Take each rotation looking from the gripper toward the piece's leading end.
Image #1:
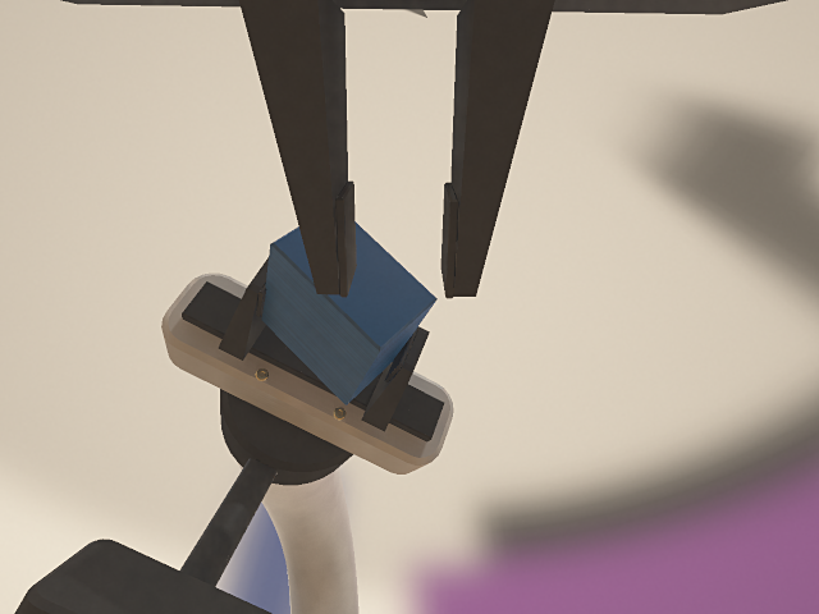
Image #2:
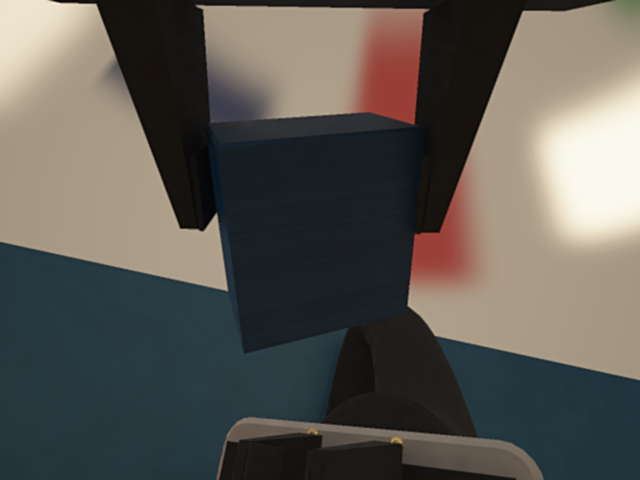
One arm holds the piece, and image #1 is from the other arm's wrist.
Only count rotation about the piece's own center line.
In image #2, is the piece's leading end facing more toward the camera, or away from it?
away
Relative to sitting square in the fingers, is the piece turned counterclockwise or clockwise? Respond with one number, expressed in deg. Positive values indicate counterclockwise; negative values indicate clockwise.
20.2
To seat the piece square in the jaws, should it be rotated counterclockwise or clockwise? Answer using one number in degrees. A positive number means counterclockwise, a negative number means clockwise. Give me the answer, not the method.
-20.2
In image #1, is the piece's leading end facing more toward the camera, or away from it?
toward
